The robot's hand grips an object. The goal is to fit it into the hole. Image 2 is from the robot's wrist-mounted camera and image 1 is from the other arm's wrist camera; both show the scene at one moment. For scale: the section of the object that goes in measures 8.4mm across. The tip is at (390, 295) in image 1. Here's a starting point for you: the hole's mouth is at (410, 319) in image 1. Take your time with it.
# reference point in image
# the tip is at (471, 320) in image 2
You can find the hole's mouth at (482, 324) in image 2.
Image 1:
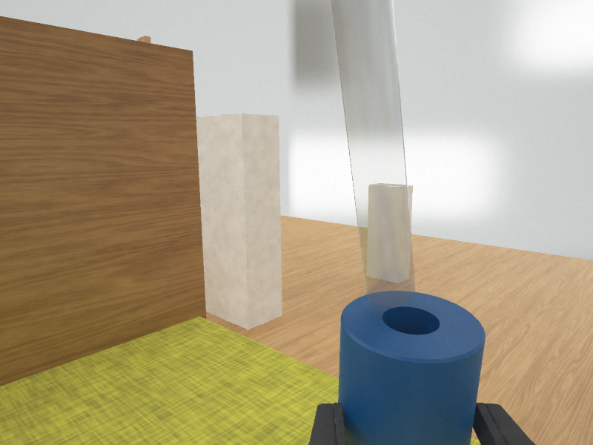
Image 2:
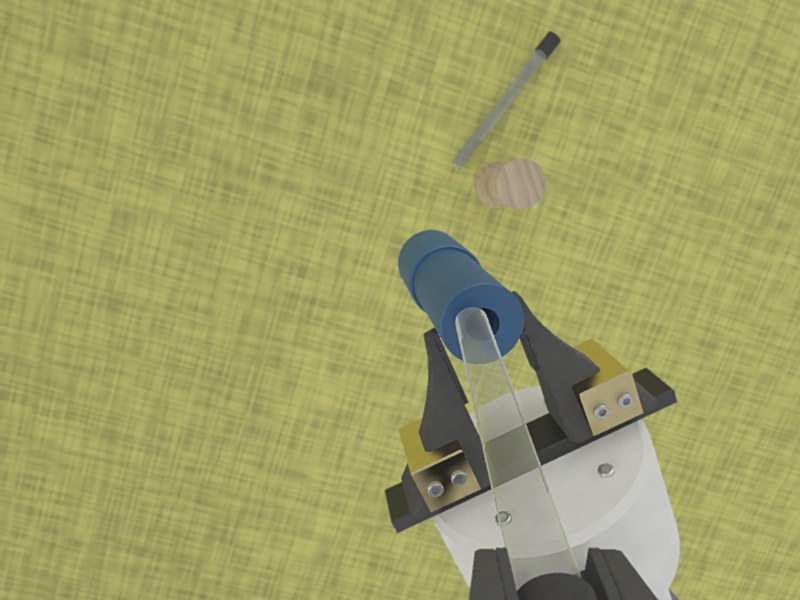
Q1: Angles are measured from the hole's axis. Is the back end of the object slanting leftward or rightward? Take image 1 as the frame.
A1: It slants leftward.

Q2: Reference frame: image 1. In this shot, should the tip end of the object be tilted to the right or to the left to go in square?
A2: It should be tilted to the left.

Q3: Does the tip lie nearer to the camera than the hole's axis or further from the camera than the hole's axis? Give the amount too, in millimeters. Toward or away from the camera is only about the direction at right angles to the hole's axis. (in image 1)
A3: Further, 2.8 mm

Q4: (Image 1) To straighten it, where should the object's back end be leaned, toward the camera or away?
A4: It should be leaned away from the camera.
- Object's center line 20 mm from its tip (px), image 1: (379, 181)
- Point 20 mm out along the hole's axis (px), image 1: (420, 201)
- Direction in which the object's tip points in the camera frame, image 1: [0.15, 0.94, 0.31]
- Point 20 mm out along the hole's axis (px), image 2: (505, 351)
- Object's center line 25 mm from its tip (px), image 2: (484, 365)
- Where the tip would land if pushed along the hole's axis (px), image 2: (468, 317)
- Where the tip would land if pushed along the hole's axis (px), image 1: (389, 309)
